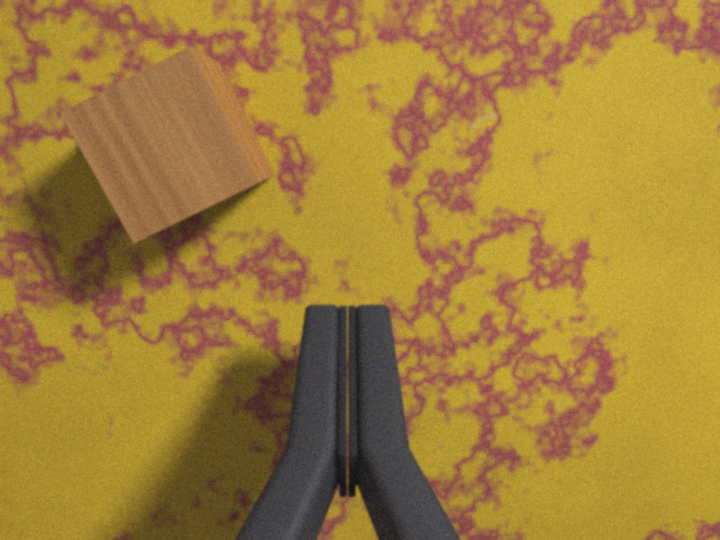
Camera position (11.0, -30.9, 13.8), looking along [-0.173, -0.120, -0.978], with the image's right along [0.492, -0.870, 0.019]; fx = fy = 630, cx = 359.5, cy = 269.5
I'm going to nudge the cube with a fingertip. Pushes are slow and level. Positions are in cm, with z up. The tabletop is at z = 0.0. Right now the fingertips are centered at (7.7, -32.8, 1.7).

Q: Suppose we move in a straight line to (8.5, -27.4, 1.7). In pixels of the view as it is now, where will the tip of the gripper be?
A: (115, 160)

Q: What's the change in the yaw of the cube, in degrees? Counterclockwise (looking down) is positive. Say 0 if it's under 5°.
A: -32
